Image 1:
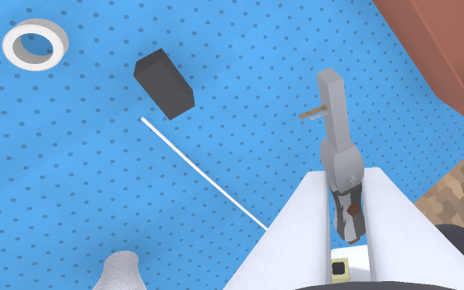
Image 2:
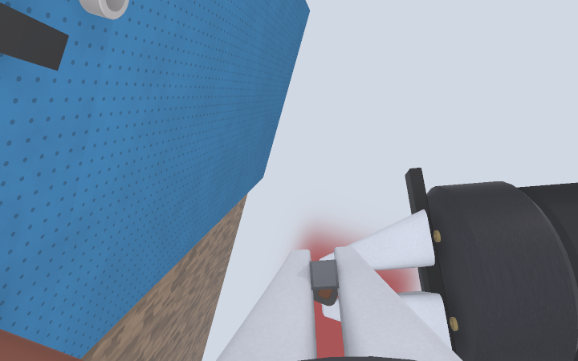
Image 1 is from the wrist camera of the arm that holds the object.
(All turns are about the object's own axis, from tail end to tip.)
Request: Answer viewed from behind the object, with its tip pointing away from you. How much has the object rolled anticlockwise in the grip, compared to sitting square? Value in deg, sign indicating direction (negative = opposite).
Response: 25.3

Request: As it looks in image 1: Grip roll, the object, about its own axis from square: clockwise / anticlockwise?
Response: anticlockwise

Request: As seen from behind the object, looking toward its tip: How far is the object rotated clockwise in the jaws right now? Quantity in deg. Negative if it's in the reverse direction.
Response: -25.3
